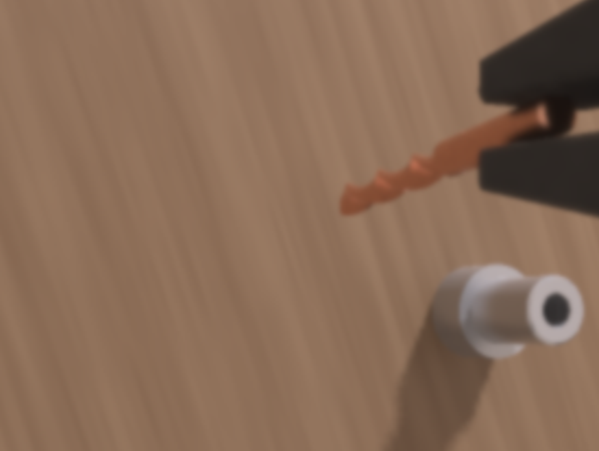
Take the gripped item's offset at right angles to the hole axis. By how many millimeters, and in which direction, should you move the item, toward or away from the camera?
34.2 mm away from the camera
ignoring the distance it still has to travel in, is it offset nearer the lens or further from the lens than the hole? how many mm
nearer the lens, 34.2 mm
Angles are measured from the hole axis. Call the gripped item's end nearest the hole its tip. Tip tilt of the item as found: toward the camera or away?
As found, the tip is tilted 6.3° away from the camera.
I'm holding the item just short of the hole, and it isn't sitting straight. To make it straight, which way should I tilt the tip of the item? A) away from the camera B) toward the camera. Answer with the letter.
B
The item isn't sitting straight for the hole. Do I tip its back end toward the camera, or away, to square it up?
Away
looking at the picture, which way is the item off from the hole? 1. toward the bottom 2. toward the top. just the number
2
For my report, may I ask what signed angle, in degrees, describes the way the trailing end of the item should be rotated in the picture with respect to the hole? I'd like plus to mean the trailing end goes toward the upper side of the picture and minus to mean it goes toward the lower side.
-4.8°
